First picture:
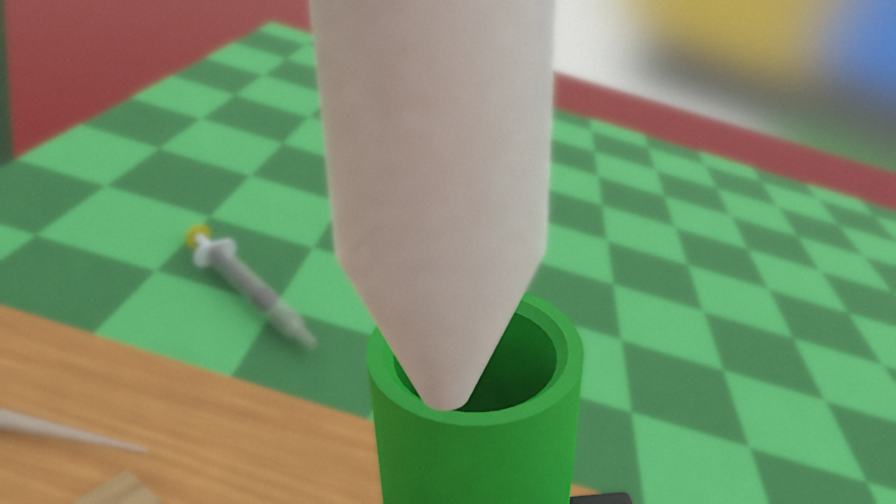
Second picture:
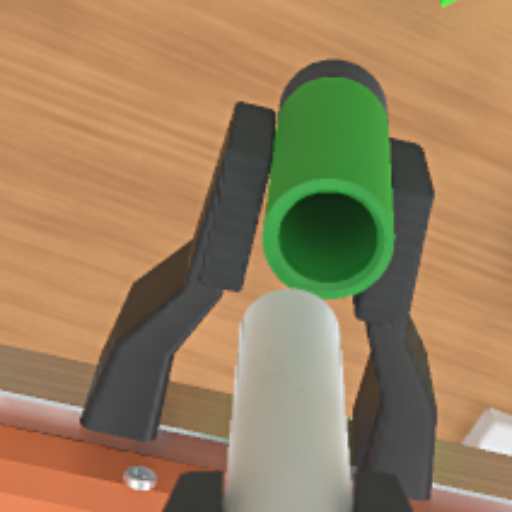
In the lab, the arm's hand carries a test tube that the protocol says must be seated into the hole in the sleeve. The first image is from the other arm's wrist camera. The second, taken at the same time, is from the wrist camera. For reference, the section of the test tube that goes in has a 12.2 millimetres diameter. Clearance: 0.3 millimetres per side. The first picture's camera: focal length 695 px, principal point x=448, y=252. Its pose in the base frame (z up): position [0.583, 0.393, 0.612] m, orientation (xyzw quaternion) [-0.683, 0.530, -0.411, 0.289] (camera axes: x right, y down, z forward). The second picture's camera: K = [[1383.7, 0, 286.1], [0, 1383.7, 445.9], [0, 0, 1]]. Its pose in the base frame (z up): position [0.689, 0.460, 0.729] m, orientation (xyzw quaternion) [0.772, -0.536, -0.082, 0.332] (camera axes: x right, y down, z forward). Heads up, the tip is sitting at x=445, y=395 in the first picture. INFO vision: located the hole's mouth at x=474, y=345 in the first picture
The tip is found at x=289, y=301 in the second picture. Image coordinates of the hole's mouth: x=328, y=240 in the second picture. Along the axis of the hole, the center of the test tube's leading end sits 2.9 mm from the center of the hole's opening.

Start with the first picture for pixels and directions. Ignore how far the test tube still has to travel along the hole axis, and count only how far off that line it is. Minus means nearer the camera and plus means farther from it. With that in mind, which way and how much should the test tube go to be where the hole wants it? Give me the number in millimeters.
+8 mm

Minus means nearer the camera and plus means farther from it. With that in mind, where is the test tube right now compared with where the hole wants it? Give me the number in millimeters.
-8 mm
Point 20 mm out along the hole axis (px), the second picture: x=325, y=316
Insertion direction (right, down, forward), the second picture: [0.04, -0.56, 0.83]

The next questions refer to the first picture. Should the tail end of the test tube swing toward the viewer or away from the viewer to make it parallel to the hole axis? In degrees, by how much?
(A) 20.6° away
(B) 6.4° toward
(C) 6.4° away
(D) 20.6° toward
B
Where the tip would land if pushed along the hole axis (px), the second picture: x=290, y=291
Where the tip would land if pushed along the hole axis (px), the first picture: x=446, y=426
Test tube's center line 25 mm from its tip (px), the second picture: x=289, y=385

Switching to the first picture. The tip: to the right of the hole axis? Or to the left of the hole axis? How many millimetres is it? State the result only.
2 mm left

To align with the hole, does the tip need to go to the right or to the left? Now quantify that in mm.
2 mm right
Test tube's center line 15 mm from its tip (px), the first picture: x=438, y=177
